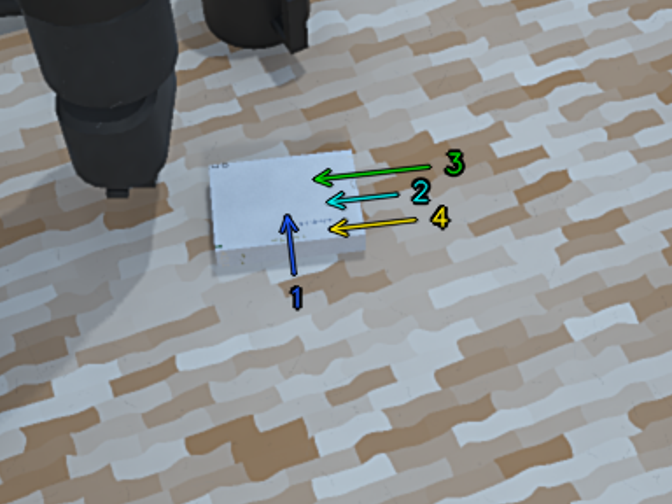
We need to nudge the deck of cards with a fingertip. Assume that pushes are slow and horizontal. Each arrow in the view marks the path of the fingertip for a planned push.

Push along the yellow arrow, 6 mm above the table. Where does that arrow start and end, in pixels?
From [415, 219] to [331, 229]

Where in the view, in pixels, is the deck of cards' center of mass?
[286, 207]

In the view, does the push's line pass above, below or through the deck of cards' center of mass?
Below it

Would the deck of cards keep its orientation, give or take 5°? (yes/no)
no
